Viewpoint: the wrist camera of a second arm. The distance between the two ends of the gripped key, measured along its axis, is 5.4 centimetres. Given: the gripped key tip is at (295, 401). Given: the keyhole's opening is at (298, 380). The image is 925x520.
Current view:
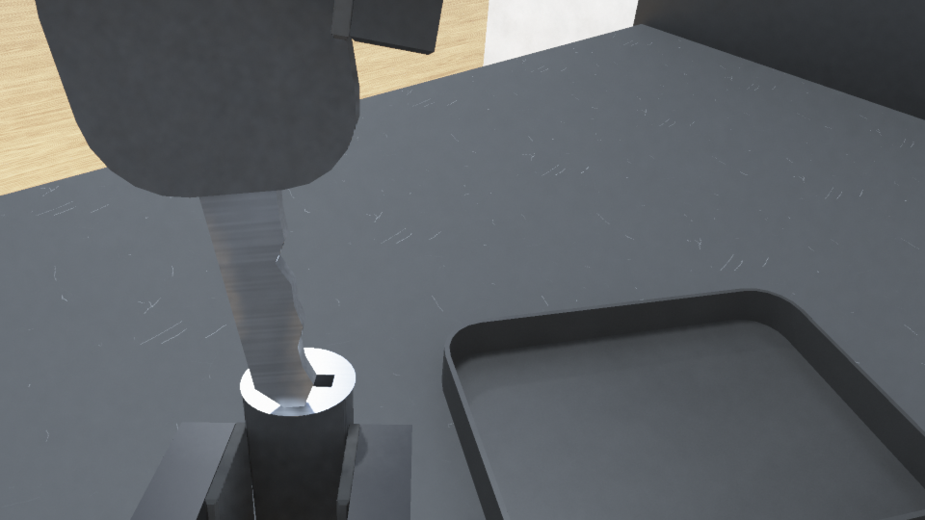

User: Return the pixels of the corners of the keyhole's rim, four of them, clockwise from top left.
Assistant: (266, 372), (335, 375), (331, 387), (261, 385)

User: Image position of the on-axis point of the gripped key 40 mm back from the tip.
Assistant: (208, 63)

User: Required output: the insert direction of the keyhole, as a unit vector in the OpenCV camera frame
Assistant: [-0.05, 0.89, 0.46]

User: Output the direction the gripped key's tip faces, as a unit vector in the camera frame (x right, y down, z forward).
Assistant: [0.09, 0.87, 0.48]

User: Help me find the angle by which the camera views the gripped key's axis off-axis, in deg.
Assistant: 53.4 deg

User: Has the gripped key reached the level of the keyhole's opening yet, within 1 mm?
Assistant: Yes

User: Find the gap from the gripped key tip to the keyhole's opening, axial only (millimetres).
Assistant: 0 mm

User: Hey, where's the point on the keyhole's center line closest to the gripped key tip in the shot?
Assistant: (298, 377)

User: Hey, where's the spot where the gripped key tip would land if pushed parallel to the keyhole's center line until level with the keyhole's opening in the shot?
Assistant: (296, 403)

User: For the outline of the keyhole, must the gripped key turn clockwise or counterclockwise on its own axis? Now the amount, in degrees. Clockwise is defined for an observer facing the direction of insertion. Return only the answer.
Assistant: Counterclockwise, 0.5 deg

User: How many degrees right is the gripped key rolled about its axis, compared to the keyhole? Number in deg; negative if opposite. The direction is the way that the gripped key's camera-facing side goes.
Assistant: -0.5

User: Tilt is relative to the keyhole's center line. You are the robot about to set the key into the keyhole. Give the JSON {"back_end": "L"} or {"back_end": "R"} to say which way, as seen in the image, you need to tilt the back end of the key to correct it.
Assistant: {"back_end": "R"}

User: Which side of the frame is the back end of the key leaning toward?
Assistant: Left

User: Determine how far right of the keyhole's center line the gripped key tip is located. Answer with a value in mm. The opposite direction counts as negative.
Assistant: -1

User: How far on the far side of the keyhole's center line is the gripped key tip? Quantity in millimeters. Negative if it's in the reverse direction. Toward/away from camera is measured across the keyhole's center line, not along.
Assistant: -5
